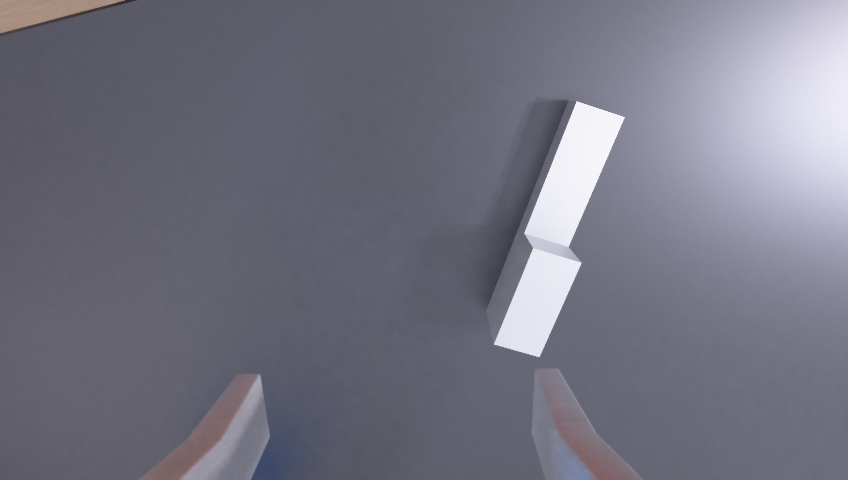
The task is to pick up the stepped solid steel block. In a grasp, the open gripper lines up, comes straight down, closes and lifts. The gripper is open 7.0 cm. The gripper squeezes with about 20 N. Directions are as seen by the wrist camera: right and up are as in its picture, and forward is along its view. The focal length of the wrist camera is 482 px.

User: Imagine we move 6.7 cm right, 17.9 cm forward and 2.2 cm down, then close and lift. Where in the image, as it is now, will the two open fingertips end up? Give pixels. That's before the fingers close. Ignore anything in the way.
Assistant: (463, 343) and (574, 341)

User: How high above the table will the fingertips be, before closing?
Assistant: 1.9 cm

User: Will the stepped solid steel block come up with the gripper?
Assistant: No
